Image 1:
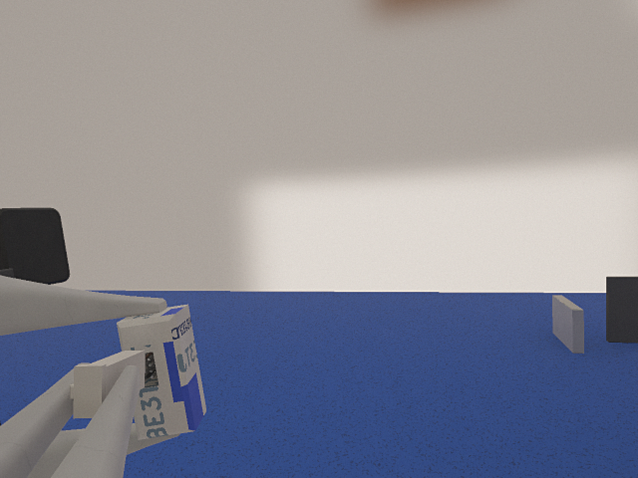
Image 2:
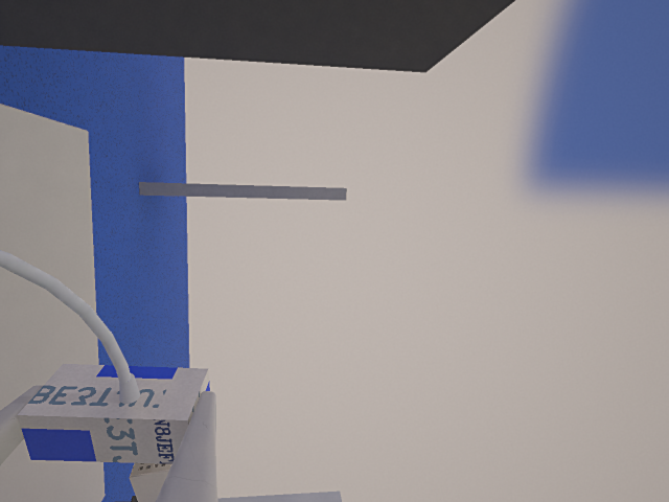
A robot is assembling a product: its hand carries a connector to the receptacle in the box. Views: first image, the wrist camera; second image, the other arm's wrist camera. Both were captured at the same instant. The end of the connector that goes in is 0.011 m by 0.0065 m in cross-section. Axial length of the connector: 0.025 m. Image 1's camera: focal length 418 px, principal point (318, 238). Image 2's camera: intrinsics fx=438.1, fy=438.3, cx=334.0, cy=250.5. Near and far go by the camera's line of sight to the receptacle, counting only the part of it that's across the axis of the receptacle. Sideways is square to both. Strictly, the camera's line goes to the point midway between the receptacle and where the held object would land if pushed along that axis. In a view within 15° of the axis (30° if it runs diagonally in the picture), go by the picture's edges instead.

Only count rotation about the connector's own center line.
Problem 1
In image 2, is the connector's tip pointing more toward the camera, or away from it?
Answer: Toward

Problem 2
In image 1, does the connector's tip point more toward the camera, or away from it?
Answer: Away

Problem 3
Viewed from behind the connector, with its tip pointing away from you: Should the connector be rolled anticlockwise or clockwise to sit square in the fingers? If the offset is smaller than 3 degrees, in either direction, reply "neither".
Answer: Clockwise
